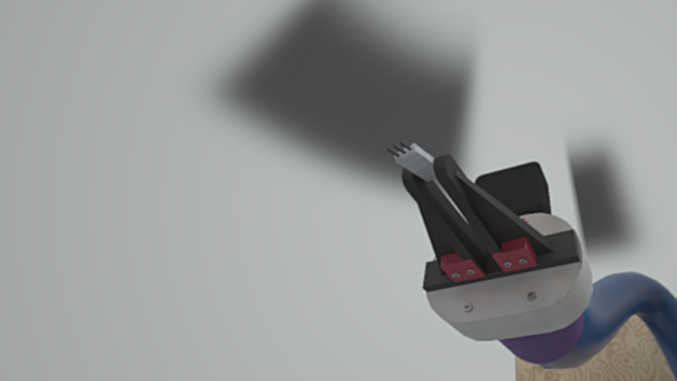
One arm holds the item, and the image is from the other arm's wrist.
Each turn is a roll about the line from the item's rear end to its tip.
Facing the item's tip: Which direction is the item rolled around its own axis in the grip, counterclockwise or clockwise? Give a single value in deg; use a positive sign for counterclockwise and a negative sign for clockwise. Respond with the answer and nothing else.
12
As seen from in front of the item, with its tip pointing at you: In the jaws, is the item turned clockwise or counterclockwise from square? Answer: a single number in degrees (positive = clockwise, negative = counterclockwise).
-12
